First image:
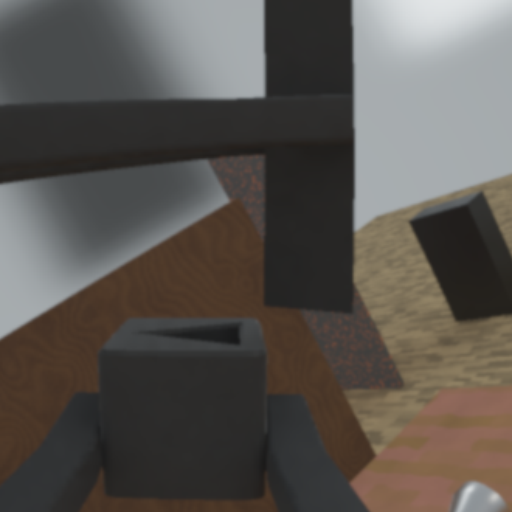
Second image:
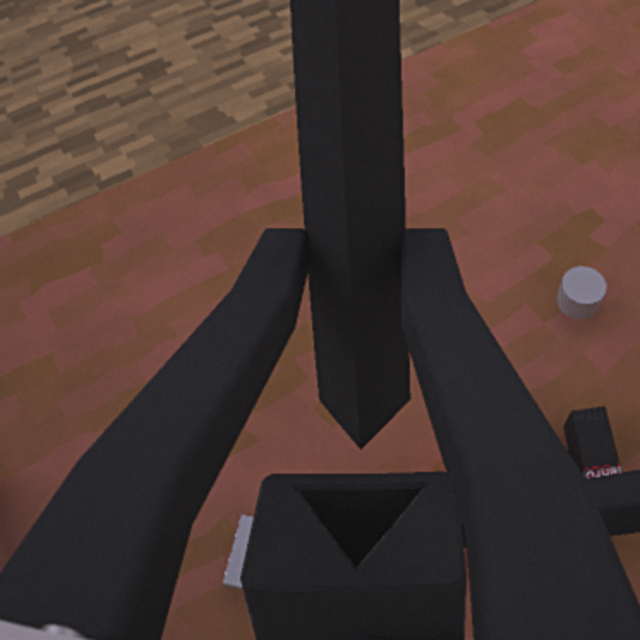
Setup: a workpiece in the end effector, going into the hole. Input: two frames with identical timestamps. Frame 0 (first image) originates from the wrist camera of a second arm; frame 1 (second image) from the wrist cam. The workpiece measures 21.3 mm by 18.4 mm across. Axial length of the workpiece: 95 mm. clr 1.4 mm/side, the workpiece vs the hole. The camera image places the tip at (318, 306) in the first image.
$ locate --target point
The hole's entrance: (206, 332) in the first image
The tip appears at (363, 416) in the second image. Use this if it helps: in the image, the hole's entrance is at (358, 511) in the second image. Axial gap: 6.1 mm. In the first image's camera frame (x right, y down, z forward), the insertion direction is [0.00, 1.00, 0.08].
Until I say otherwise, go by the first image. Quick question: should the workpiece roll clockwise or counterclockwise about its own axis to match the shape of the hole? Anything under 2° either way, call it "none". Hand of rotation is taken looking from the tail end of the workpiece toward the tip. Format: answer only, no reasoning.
none
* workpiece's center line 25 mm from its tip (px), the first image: (319, 194)
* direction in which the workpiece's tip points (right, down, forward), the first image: [0.00, 1.00, 0.09]
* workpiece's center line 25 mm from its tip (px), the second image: (357, 322)
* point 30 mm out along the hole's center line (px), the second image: (348, 396)
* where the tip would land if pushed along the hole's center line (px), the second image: (364, 436)
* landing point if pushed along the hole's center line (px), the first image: (318, 332)

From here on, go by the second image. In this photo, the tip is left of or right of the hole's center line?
right
